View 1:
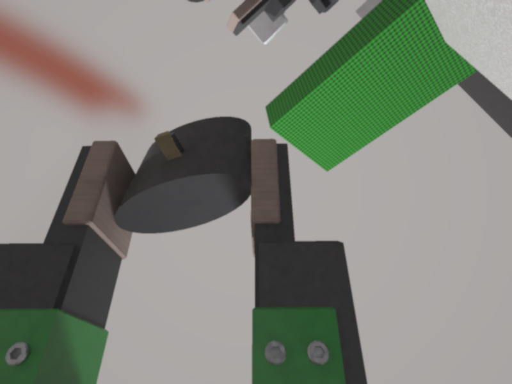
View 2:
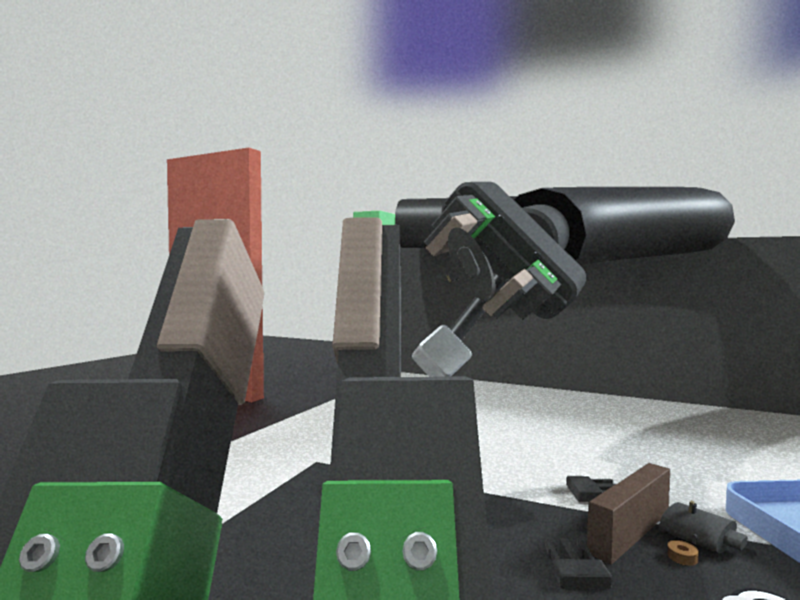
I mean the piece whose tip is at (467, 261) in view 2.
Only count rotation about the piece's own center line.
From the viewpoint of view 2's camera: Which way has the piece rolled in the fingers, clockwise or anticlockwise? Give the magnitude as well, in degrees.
19° clockwise

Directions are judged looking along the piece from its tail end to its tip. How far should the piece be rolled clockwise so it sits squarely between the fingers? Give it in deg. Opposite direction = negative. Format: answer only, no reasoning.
19

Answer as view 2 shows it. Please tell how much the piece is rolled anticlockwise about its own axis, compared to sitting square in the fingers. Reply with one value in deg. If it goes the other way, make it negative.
-19
